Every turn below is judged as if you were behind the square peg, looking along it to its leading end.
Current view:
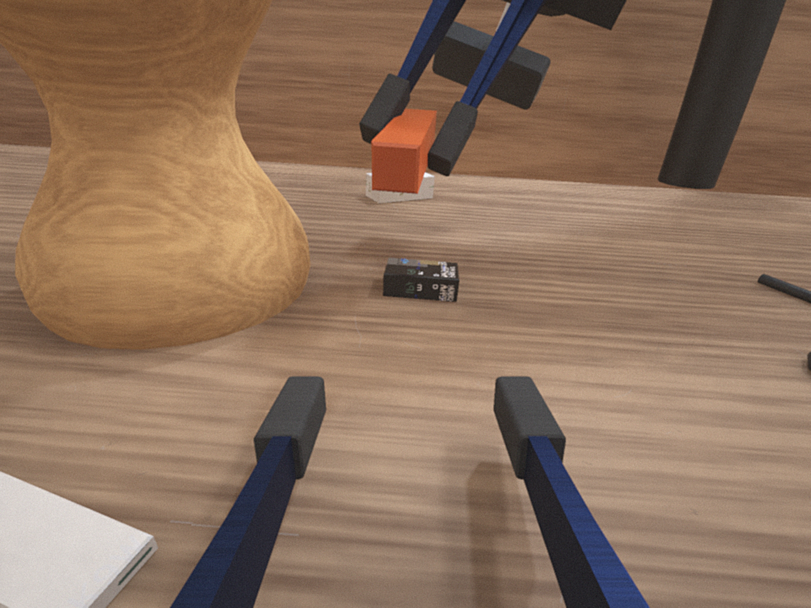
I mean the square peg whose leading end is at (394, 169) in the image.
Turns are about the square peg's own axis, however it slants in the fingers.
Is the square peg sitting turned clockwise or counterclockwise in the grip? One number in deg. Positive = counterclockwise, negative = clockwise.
-15

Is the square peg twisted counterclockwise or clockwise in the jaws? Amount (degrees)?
clockwise, 15 degrees
